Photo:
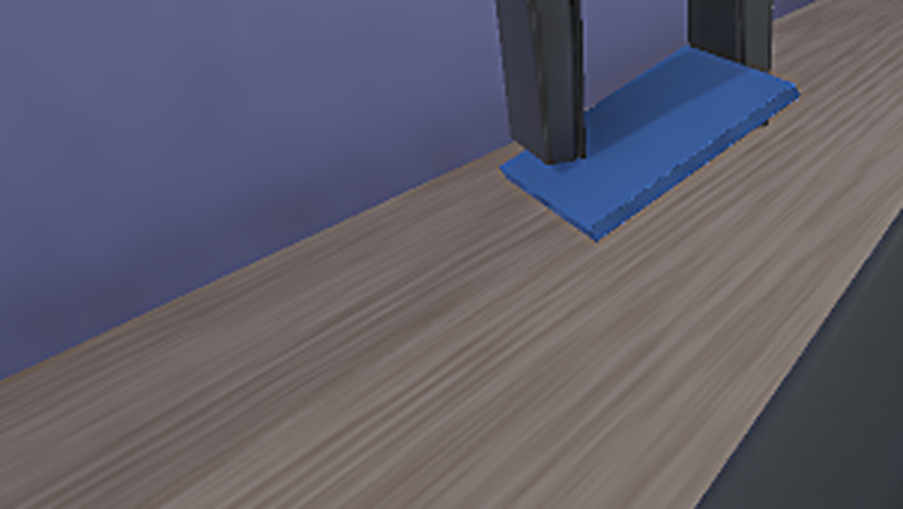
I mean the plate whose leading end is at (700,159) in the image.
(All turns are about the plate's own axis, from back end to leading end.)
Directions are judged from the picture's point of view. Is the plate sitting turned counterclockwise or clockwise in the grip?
counterclockwise

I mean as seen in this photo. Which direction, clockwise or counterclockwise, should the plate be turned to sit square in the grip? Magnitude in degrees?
27° clockwise

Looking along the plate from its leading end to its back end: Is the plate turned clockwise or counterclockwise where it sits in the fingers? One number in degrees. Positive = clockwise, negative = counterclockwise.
-27

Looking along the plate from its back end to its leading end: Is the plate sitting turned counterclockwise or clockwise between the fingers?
clockwise
